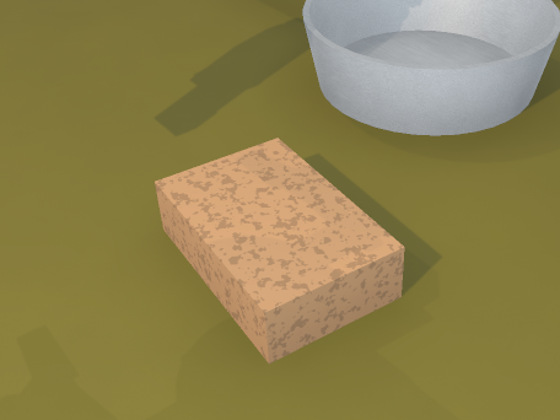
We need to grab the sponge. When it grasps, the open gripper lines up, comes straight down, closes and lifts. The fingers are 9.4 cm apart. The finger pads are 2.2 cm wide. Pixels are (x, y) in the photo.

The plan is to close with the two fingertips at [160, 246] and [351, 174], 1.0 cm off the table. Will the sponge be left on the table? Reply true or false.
false
